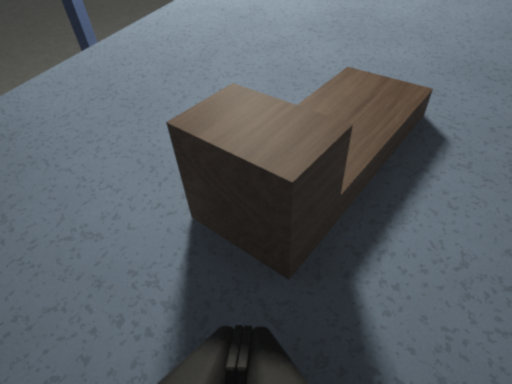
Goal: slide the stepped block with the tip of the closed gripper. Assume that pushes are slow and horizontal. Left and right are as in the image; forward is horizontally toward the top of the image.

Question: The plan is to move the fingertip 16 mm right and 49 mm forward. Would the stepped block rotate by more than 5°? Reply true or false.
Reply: false

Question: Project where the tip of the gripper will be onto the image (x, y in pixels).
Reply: (286, 222)

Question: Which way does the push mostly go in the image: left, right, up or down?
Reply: up

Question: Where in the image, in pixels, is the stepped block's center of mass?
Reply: (308, 149)

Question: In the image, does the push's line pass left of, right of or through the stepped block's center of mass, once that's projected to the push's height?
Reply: Through it

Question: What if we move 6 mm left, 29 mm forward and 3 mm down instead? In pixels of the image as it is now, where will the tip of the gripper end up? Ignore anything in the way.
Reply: (231, 271)

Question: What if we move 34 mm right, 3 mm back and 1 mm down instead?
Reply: (360, 358)

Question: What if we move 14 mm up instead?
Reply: (240, 327)

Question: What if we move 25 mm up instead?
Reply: (237, 308)
